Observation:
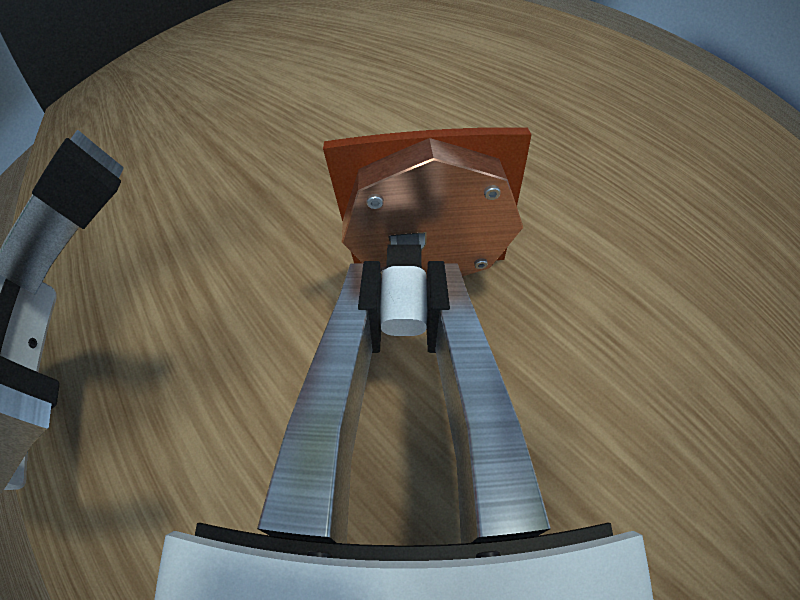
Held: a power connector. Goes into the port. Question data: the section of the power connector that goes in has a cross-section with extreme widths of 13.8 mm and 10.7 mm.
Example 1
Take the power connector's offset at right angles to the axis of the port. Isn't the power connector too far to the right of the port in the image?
No
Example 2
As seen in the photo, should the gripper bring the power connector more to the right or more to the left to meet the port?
It should bring it more to the right.
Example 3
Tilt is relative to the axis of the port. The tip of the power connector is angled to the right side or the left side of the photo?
It is angled to the right side.
